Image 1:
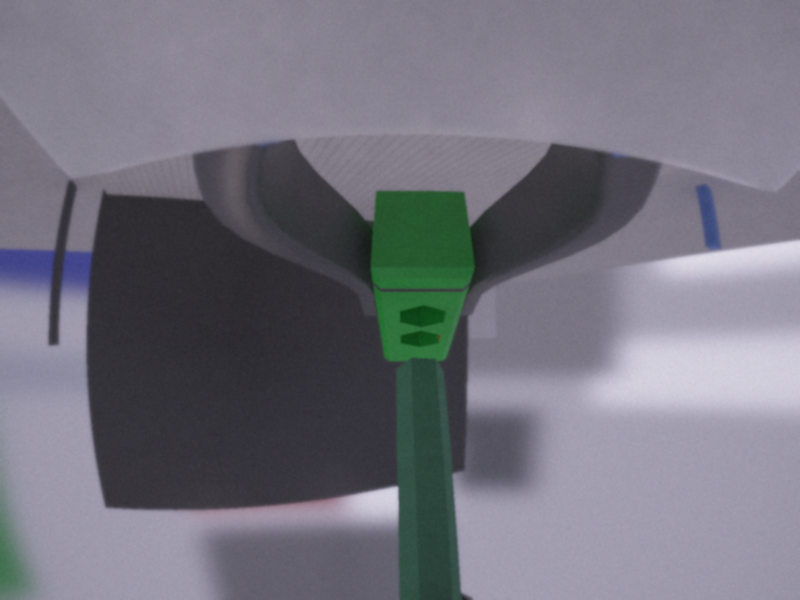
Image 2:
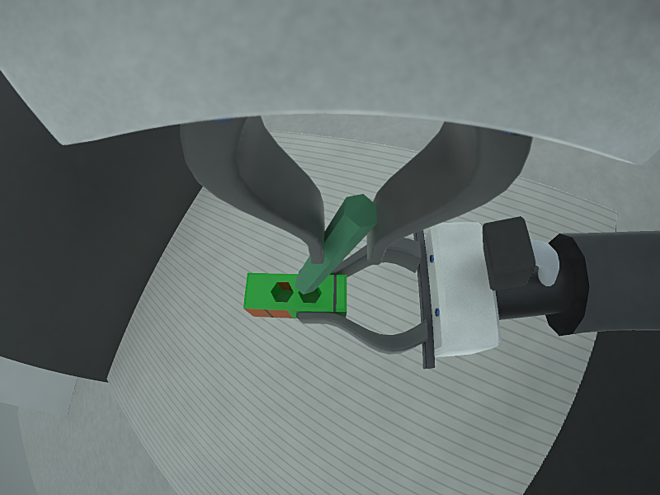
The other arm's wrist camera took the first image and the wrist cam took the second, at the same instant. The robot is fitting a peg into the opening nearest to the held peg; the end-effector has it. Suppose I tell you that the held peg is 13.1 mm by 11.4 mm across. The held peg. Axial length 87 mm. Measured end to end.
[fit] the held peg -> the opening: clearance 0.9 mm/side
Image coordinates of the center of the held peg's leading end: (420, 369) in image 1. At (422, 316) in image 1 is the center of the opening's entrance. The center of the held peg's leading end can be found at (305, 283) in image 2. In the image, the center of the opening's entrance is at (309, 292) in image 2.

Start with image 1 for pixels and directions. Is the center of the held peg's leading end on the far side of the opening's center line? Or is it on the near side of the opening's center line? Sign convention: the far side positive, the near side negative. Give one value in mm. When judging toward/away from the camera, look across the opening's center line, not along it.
+1.5
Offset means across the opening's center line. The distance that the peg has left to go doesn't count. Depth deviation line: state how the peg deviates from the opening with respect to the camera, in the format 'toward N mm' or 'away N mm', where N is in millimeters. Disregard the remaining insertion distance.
away 1.5 mm
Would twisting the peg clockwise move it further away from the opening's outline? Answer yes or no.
No
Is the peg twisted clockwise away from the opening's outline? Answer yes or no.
No
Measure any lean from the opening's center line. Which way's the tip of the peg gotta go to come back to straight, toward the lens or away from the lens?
Toward
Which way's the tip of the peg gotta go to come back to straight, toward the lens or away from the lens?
Toward
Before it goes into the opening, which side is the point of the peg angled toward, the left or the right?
It's angled toward the left.
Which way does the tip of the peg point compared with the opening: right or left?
Left
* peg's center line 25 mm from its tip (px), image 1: (424, 455)
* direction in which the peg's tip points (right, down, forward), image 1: [-0.02, -0.72, 0.70]
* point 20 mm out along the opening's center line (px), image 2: (307, 282)
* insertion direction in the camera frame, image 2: [0.00, 0.41, 0.91]
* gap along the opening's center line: 15.4 mm
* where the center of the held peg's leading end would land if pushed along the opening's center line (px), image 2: (307, 291)
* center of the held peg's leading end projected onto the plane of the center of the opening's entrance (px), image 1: (419, 319)
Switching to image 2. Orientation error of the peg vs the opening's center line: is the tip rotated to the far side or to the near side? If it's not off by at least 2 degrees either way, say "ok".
far side
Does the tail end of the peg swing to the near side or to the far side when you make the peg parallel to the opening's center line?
far side
